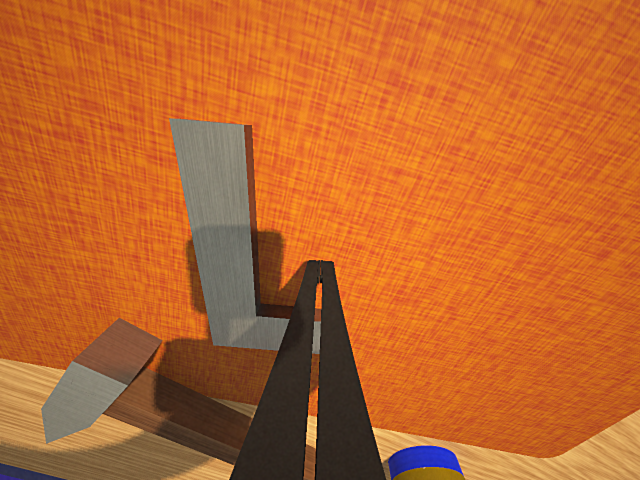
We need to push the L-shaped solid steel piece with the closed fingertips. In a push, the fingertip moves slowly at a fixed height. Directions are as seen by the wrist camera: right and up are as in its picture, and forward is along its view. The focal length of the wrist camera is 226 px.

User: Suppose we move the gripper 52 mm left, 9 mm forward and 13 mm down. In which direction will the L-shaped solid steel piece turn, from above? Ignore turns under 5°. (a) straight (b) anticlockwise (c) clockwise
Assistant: a
